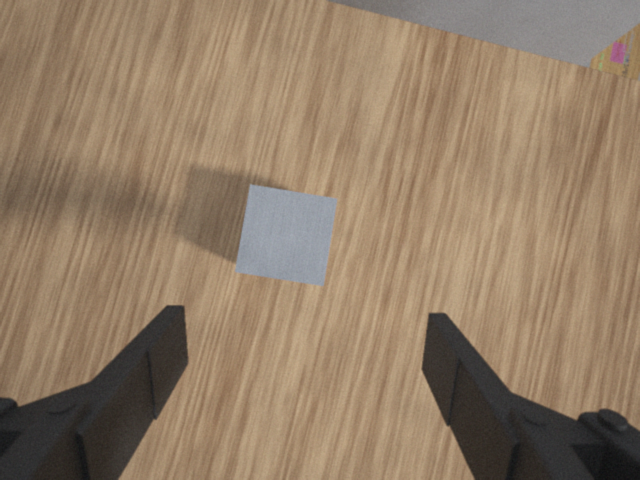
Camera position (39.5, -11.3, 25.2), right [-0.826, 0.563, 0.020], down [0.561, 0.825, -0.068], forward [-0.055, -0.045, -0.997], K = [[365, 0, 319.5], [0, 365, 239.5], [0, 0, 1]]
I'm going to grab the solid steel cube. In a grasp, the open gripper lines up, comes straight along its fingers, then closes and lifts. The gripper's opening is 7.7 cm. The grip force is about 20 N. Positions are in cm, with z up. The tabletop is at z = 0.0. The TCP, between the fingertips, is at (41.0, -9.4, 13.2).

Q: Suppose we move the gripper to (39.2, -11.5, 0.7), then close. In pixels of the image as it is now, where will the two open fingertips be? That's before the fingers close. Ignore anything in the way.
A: (257, 257) and (372, 261)

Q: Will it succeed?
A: No

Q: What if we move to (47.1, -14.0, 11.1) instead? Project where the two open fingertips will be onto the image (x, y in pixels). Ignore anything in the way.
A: (2, 316) and (208, 321)

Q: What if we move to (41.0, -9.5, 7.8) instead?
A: (225, 312) and (389, 316)

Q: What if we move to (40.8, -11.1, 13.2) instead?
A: (163, 288) and (400, 295)

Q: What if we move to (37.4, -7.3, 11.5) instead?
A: (315, 316) and (521, 322)
